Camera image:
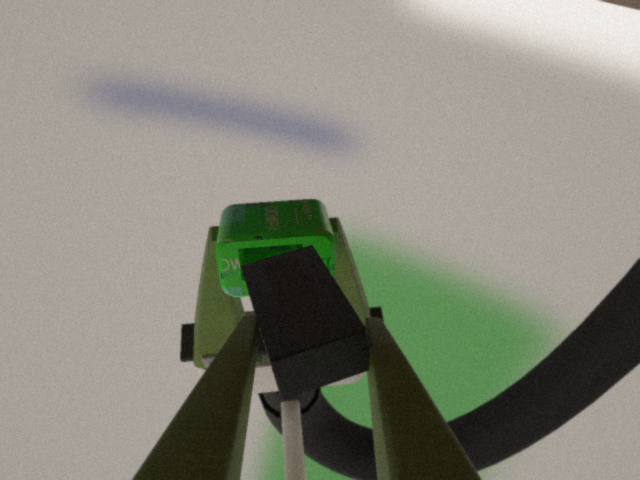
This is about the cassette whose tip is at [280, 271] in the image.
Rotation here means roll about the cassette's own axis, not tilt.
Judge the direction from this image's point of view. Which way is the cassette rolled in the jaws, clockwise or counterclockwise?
counterclockwise

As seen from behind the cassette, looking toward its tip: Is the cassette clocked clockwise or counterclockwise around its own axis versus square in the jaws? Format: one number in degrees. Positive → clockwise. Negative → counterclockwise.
-12

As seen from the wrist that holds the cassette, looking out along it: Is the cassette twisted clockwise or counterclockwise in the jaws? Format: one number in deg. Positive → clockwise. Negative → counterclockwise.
-12

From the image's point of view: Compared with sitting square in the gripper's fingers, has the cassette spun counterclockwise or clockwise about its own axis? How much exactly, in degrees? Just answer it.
counterclockwise, 12 degrees
